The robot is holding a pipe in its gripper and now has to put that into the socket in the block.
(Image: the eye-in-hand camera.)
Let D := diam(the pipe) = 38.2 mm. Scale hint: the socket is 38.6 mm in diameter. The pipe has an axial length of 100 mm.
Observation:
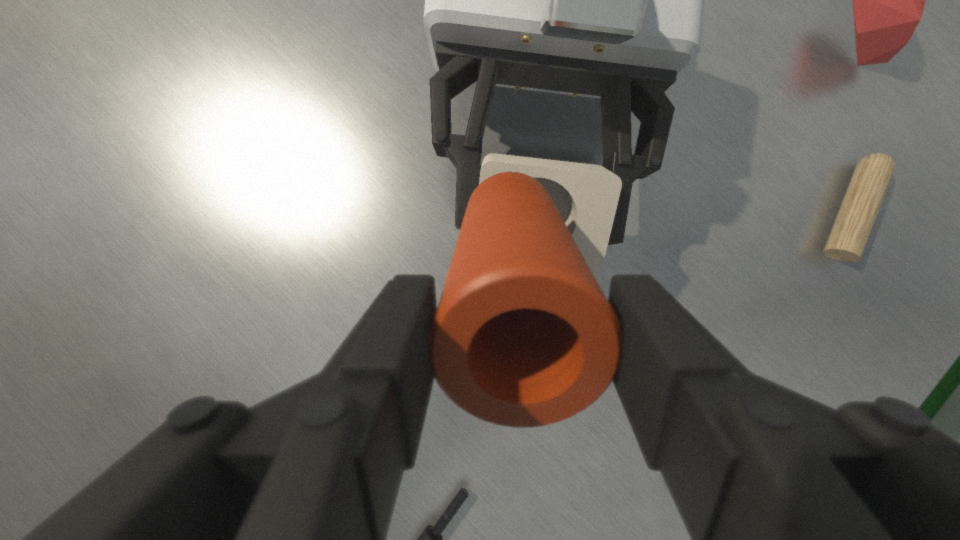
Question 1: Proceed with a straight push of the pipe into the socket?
Not yet. Move the pipe 10.8 mm to the right and 6.9 mm further from the camera. Then push it straight in.
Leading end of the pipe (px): (510, 215)
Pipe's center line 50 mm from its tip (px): (514, 260)
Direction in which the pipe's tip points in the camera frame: [0.00, -0.40, 0.92]
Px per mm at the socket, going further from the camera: 2.1
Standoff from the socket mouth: 8.8 mm
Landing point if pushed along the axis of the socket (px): (509, 210)
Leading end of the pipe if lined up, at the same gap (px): (537, 225)
